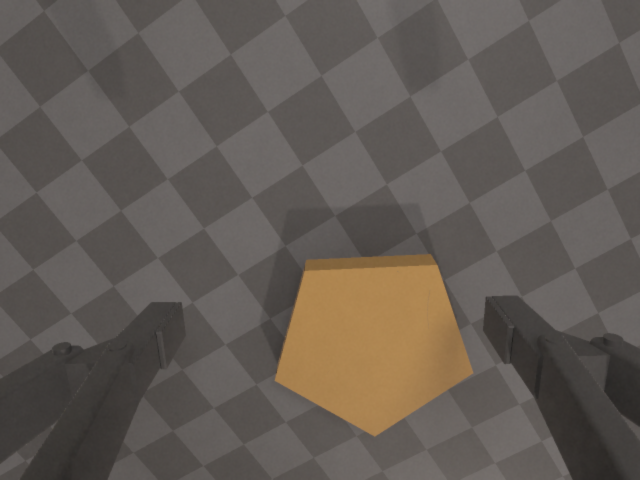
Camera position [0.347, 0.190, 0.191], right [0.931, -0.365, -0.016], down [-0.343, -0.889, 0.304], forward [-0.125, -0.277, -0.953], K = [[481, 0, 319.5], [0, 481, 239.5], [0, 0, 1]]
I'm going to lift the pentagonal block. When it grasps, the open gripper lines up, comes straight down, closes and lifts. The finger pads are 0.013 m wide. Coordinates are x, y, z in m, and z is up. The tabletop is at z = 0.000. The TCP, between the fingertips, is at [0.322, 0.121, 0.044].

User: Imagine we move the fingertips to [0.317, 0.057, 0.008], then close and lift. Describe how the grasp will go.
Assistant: It slips out as the fingers close.
